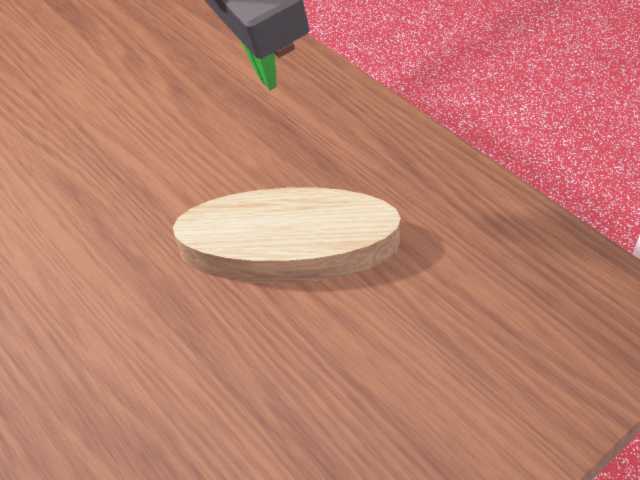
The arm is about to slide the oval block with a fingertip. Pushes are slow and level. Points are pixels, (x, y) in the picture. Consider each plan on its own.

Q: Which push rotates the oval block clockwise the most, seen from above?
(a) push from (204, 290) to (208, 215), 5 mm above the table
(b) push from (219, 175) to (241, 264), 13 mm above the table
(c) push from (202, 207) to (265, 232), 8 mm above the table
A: (a)
